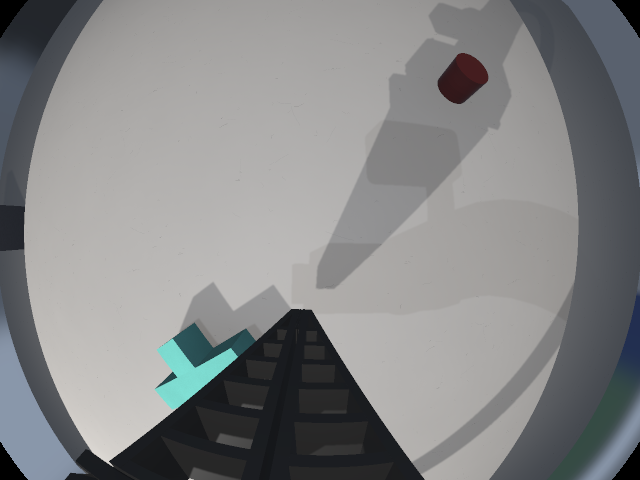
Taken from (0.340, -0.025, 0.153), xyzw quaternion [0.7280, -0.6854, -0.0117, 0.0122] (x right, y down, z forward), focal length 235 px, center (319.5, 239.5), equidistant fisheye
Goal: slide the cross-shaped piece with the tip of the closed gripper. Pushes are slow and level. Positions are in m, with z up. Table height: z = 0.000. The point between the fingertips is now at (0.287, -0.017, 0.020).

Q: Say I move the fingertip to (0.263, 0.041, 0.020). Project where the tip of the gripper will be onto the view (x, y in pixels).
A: (214, 342)

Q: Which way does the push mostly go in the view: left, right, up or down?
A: left

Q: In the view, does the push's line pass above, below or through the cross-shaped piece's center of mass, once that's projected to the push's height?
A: Above it

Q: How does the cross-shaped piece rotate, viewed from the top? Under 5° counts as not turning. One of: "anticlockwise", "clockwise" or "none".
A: anticlockwise
